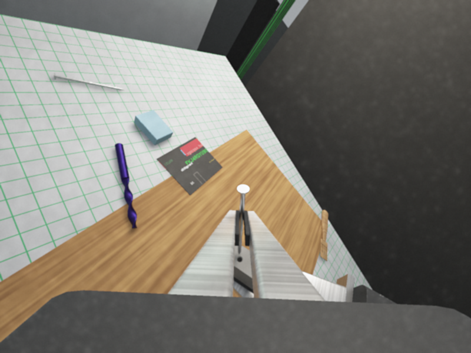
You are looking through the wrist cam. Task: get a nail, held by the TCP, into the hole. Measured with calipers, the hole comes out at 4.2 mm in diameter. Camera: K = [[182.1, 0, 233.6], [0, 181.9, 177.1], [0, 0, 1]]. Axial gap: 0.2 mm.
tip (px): [239, 254]
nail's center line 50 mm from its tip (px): [241, 216]
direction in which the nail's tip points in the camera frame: [-0.01, 0.78, 0.62]
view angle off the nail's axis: 29°
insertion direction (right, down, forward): [0.03, 0.76, 0.65]
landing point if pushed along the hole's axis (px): [239, 254]
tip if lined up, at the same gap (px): [239, 259]
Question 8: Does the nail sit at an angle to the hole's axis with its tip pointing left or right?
left
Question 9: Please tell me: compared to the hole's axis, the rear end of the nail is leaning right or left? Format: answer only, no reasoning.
right
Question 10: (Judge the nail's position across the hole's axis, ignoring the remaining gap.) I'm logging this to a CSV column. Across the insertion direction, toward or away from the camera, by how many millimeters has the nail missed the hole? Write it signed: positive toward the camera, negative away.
-4.5
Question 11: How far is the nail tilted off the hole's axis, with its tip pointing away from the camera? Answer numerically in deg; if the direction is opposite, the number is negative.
-2
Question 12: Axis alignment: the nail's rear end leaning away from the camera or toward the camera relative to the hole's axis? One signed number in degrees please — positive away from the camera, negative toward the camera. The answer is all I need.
2
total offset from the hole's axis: 4.5 mm
